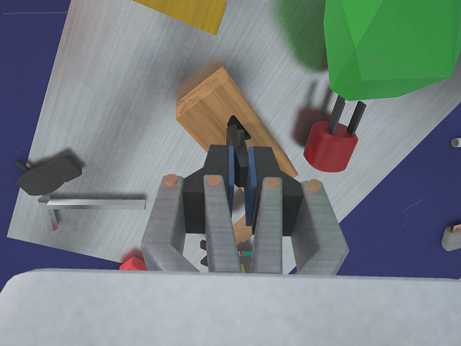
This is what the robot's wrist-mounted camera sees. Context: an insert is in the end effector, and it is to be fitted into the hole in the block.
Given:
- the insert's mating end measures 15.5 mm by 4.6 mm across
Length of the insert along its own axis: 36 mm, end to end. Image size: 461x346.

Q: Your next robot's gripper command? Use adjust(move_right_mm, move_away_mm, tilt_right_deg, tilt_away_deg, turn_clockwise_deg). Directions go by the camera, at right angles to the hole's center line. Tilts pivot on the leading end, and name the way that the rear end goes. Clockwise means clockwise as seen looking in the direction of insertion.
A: adjust(4.9, -0.6, 0, 0, -38)
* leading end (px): [230, 136]
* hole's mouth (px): [238, 129]
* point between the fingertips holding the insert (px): [239, 166]
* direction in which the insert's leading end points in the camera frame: [-0.15, -0.56, 0.81]
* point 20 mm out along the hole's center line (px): [245, 148]
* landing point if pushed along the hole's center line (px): [229, 134]
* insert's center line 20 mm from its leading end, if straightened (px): [236, 157]
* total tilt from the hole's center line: 0 degrees
